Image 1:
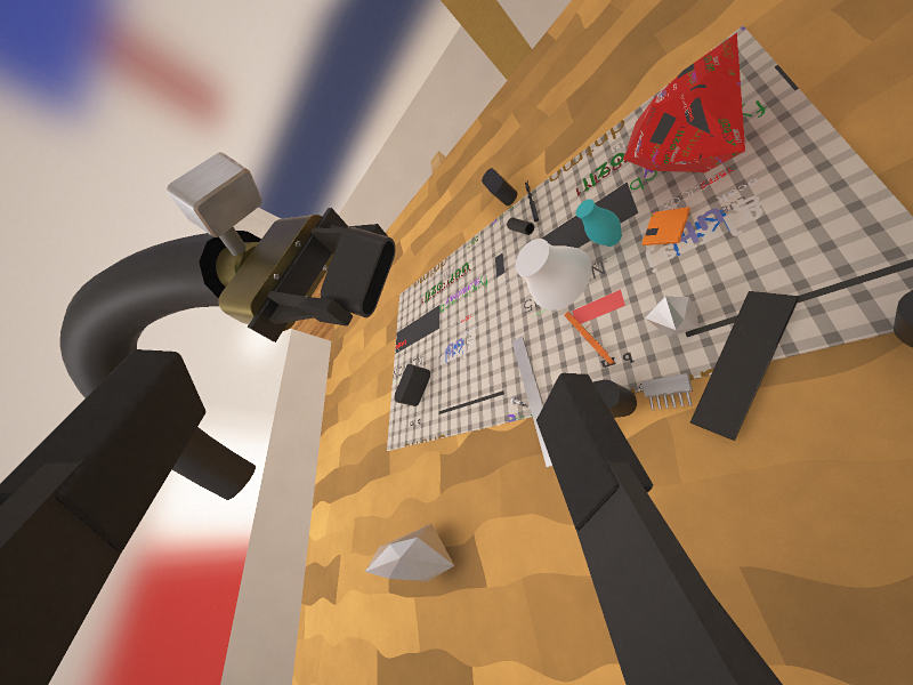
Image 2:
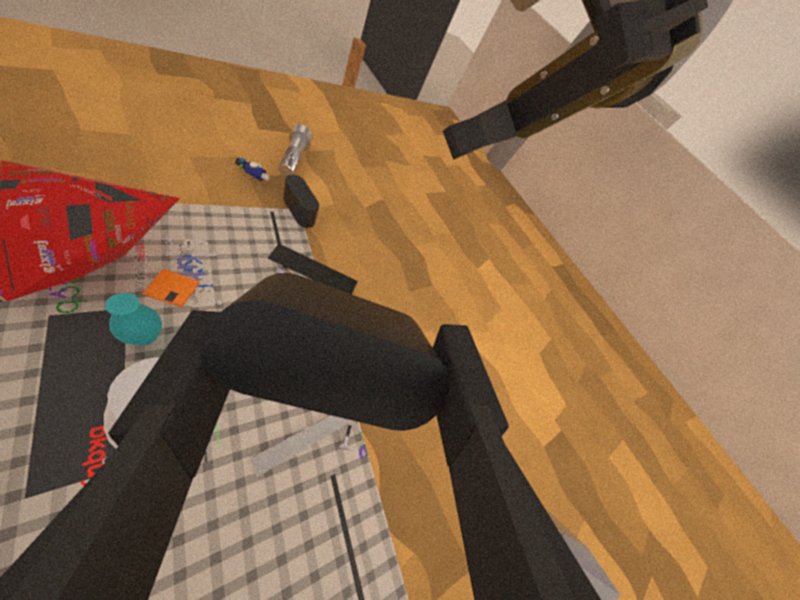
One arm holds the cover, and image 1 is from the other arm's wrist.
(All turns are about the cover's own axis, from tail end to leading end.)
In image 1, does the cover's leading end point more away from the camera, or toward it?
Toward
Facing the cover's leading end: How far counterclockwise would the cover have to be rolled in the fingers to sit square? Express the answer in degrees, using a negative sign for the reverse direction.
-17
